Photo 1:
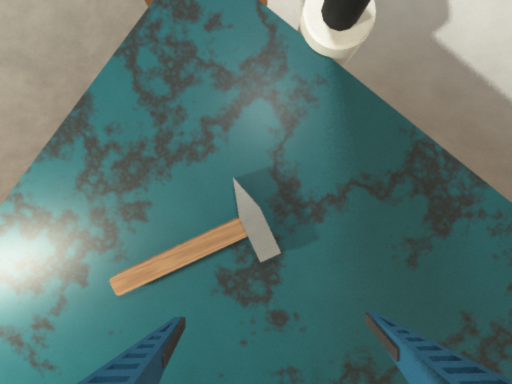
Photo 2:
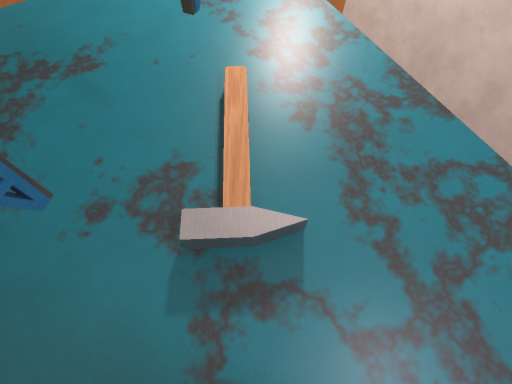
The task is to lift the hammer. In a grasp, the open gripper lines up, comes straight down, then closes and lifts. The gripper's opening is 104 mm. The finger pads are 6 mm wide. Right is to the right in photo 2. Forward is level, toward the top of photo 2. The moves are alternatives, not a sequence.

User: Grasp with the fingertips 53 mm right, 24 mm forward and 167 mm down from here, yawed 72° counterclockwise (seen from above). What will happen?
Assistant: It slips out of the fingers as they lift.

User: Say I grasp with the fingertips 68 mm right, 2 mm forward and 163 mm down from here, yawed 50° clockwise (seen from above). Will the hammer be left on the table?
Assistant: Yes.

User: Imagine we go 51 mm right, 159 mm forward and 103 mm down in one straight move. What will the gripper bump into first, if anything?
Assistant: Nothing
